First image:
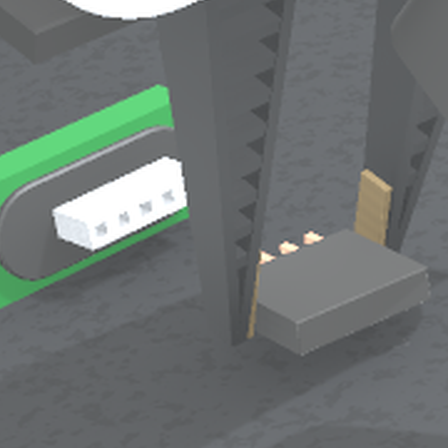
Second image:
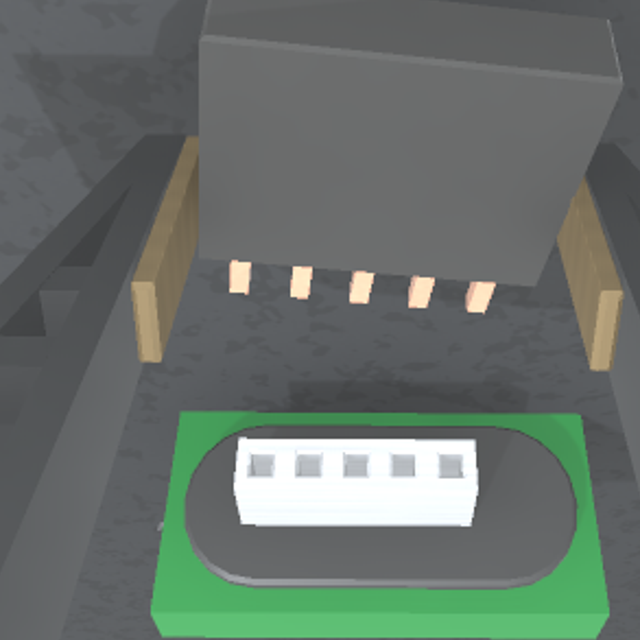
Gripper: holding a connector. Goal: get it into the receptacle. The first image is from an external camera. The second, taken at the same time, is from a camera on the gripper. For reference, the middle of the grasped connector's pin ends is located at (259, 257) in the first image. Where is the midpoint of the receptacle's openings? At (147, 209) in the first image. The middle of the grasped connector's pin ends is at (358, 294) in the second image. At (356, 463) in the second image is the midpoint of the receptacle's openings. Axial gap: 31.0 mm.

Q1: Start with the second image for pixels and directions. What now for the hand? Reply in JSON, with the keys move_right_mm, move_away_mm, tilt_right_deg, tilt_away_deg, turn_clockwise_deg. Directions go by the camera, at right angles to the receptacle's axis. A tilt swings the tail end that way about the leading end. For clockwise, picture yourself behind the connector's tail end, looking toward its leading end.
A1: {"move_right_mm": -0.3, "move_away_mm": -1.4, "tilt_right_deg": -7, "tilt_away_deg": 0, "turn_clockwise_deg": -1}
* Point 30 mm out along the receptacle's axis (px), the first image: (255, 248)
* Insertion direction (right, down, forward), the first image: [-0.70, -0.28, 0.66]
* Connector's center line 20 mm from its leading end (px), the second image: (390, 144)
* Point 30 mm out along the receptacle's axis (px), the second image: (355, 316)
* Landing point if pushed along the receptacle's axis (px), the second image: (359, 450)
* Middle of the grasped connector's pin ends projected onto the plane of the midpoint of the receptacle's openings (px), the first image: (147, 217)
